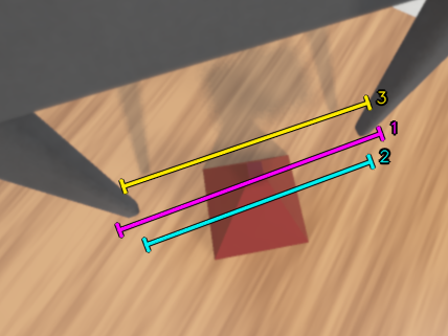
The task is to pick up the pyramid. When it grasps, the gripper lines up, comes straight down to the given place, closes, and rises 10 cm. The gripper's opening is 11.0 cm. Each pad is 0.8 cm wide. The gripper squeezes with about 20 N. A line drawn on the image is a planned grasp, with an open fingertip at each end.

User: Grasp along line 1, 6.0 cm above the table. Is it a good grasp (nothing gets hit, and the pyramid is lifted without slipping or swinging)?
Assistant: No.
